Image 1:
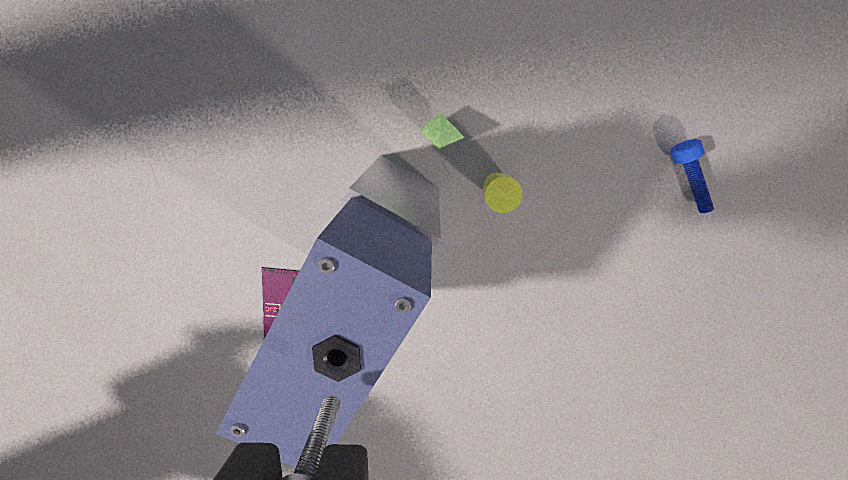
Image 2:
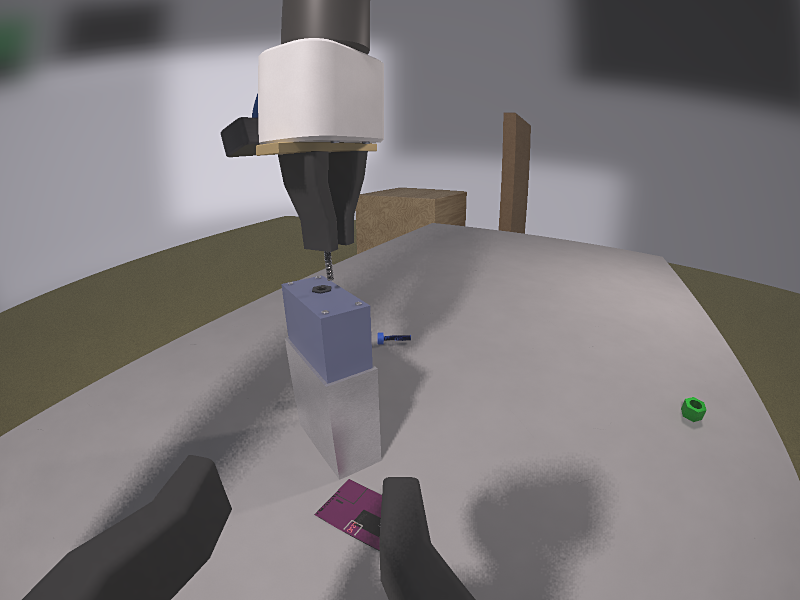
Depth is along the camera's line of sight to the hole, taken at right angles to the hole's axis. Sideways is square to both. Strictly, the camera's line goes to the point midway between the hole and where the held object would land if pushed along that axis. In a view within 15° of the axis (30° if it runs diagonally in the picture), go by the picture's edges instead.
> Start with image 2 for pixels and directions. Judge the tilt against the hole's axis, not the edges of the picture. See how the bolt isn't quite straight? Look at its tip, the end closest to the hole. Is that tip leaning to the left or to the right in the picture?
Right
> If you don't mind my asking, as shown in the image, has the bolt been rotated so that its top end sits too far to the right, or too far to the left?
Its top end sits 3.0° too far to the left.
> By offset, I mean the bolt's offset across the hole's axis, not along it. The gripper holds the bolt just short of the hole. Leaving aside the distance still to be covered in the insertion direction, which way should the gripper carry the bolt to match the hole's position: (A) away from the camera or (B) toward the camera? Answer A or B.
A
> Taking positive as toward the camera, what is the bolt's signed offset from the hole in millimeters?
+5.1 mm
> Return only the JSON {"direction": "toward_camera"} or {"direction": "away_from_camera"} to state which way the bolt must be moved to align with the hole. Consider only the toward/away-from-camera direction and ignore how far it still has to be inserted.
{"direction": "away_from_camera"}
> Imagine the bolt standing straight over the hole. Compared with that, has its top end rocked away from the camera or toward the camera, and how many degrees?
Away from the camera, 2.4 degrees.
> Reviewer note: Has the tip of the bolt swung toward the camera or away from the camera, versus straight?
The tip has swung 2.4° toward the camera.
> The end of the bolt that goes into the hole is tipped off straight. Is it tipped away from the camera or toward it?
toward
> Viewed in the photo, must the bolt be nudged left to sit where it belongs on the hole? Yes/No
Yes
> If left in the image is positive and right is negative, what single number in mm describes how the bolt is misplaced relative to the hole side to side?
-6.7 mm
